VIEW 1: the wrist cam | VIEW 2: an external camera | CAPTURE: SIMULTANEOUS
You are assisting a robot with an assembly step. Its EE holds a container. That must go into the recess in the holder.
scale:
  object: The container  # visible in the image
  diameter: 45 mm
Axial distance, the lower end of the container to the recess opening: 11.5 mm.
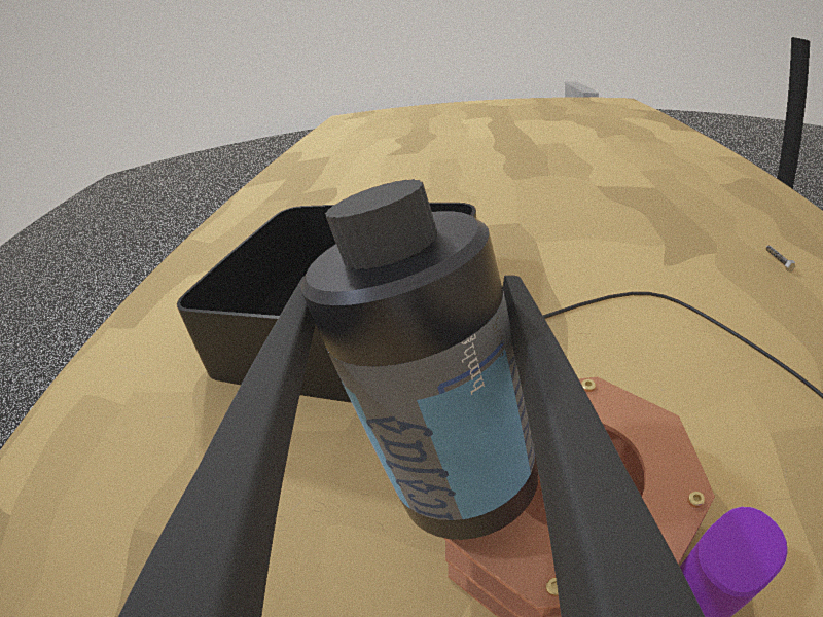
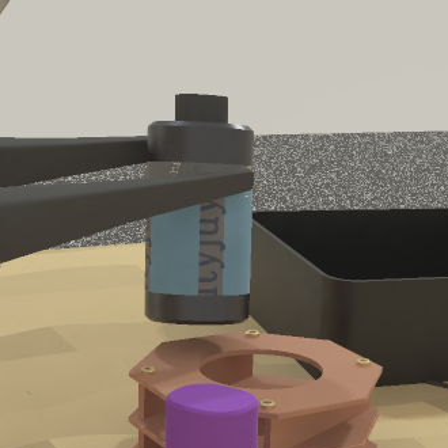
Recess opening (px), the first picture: (577, 470)
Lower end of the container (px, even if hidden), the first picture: (470, 485)
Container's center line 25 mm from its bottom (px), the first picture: (453, 433)
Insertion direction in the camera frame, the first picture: [0.12, 0.83, 0.55]
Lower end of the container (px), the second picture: (196, 320)
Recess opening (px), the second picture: (261, 368)
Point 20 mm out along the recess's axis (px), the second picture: (263, 323)
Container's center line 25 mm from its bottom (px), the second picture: (198, 263)
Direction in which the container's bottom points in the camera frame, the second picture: [-0.04, 0.99, 0.10]
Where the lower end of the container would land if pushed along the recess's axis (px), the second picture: (196, 345)
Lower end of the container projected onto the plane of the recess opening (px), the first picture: (471, 503)
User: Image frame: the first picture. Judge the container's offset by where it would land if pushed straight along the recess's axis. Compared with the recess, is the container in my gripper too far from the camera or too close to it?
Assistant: It's too close to the camera.
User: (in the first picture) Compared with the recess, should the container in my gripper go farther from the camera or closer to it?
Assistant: It should go farther from the camera.
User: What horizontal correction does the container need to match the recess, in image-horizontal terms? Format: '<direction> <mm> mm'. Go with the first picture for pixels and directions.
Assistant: right 36 mm
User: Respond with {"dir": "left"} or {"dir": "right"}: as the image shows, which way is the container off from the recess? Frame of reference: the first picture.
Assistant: {"dir": "left"}
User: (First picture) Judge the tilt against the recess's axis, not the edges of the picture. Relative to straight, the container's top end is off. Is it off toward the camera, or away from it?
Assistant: away
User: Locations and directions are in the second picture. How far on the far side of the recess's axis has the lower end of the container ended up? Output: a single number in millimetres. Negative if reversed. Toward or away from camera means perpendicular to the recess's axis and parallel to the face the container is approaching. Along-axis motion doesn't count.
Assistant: 29
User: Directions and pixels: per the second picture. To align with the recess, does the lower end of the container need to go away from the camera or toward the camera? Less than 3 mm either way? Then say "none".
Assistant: Toward
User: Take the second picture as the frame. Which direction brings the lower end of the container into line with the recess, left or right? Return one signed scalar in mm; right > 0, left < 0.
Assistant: 28
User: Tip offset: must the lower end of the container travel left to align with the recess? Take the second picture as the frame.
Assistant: No
